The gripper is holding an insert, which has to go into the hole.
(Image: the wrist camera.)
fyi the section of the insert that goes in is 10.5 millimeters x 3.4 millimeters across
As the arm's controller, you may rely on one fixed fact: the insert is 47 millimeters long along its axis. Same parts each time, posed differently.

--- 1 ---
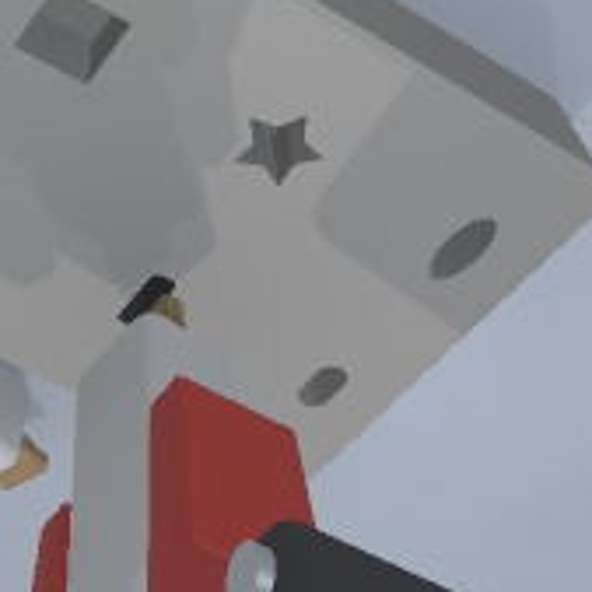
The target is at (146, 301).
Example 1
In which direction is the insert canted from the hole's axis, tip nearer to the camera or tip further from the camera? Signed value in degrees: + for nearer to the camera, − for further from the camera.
-5
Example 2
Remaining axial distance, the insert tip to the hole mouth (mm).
5.3 mm

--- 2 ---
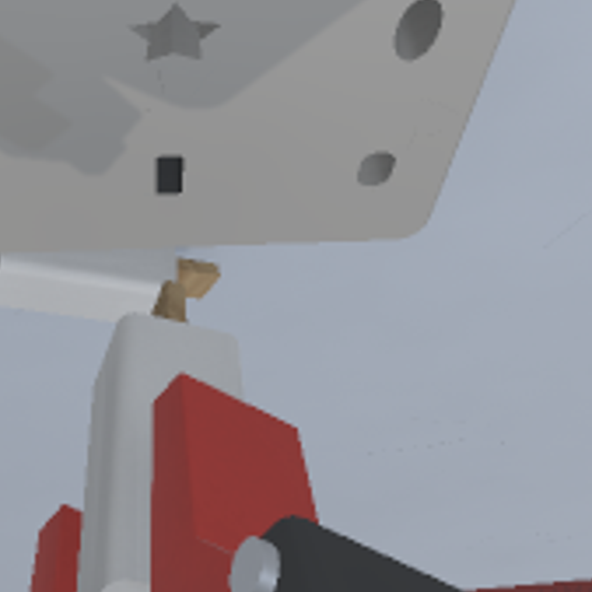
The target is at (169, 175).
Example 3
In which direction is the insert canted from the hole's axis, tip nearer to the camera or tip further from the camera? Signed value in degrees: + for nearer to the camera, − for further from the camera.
-21
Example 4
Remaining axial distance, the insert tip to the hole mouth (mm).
21.3 mm

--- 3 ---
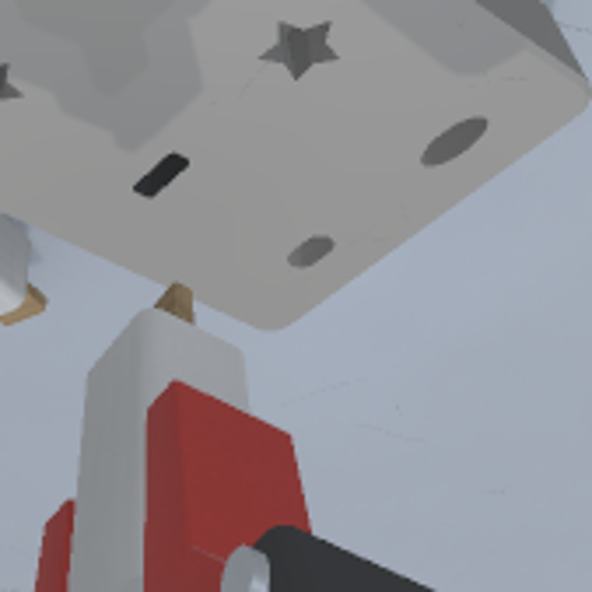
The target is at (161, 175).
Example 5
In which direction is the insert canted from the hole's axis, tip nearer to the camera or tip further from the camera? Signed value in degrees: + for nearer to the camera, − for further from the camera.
-11
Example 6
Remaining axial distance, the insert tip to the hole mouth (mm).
24.0 mm

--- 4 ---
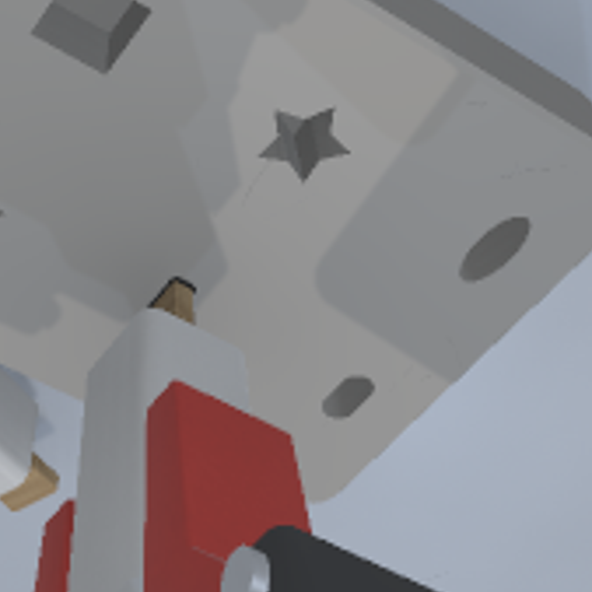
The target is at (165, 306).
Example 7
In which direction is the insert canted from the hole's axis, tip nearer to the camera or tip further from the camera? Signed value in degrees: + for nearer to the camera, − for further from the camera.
0
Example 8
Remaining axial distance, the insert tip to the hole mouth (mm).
0.2 mm

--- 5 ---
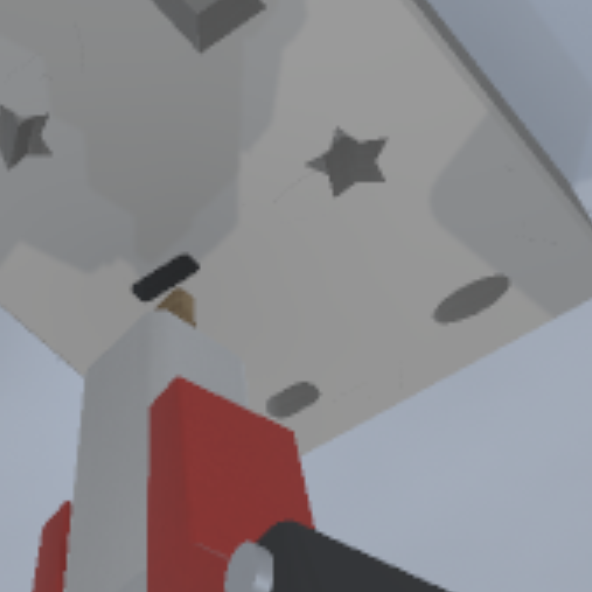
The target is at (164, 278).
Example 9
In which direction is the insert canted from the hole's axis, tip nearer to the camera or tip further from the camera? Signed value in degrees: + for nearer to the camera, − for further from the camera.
-2
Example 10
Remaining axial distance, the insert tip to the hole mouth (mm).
7.2 mm

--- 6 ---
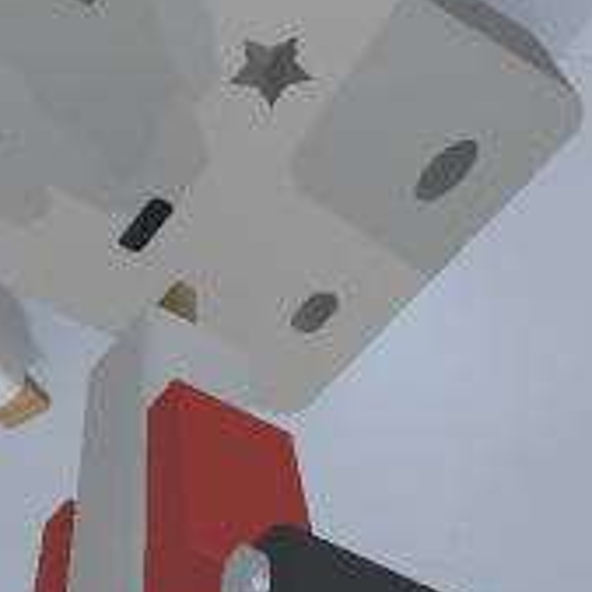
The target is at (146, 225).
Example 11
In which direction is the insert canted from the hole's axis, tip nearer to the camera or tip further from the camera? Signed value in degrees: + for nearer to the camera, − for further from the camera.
0
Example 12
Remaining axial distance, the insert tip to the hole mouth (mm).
15.8 mm

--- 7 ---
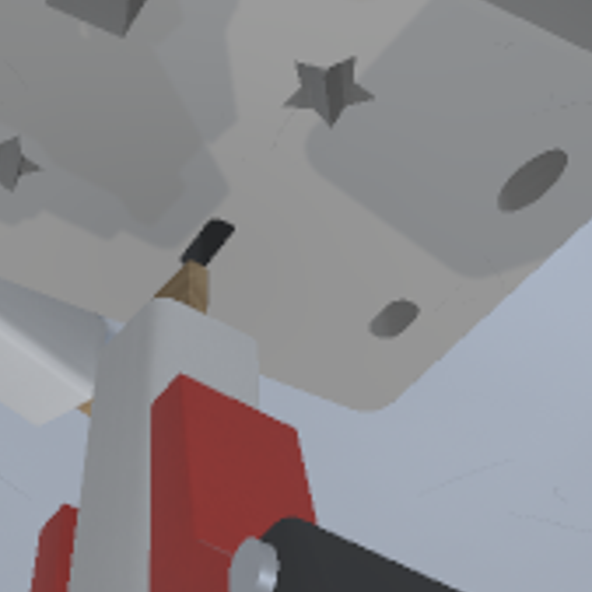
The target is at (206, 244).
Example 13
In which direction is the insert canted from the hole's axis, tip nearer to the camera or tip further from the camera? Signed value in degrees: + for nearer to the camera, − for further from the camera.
0
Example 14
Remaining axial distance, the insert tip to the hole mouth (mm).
8.1 mm

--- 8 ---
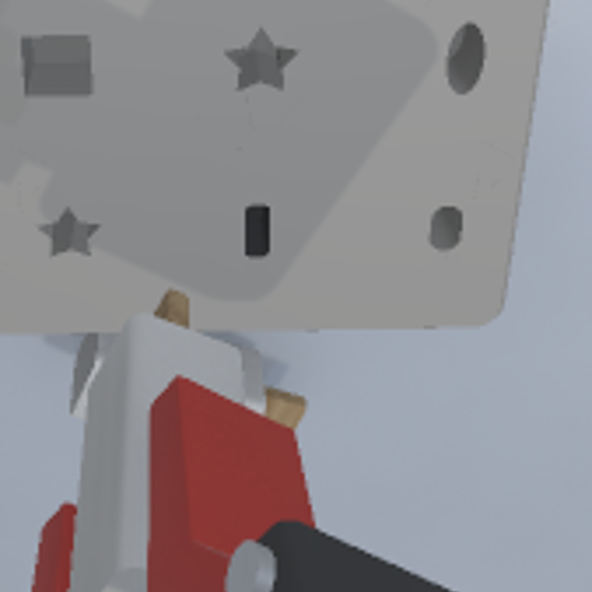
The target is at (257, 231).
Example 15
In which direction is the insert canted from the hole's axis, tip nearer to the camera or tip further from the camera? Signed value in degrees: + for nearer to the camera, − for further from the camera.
-2
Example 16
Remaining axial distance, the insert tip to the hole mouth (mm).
29.9 mm
